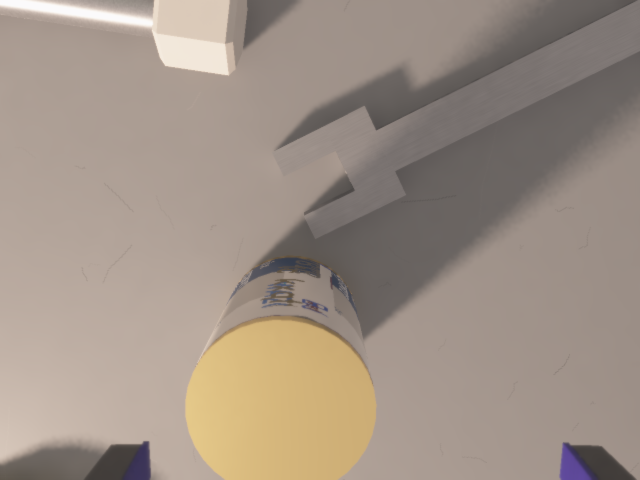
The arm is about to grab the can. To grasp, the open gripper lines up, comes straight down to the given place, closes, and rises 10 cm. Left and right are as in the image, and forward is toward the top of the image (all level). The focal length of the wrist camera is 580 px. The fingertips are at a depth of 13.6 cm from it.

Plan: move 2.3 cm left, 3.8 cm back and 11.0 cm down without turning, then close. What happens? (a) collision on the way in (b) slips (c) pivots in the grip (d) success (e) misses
d

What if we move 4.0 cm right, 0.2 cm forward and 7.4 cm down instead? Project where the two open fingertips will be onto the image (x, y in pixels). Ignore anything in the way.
(320, 335) and (586, 336)

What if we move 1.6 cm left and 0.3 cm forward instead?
(81, 445) and (494, 447)

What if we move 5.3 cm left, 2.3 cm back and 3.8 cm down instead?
(14, 457) and (329, 458)
